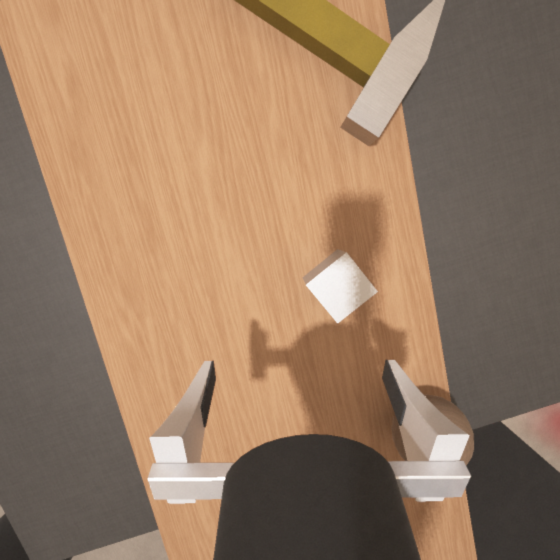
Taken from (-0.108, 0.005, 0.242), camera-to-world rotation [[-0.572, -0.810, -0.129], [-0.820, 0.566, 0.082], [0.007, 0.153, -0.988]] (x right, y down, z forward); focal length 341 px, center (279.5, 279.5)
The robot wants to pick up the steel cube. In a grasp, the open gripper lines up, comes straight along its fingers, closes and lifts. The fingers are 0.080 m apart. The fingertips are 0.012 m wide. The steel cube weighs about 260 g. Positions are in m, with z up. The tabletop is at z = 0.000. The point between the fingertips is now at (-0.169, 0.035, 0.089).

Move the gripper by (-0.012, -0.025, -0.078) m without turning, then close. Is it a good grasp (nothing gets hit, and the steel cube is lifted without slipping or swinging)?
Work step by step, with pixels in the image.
Open fingertips: (274, 317) and (388, 317)
Their height above the table: 0.011 m
Way in: clear.
The fingers overlap it by 0.010 m from their tips.
They meet a corner or a slope.
That's too steep for friction to hold.
Answer: No

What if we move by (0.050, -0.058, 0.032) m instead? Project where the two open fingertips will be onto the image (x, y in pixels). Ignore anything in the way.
(246, 206) and (474, 205)

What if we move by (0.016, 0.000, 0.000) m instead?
(195, 343) and (365, 342)

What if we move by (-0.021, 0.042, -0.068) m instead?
(202, 385) and (318, 384)
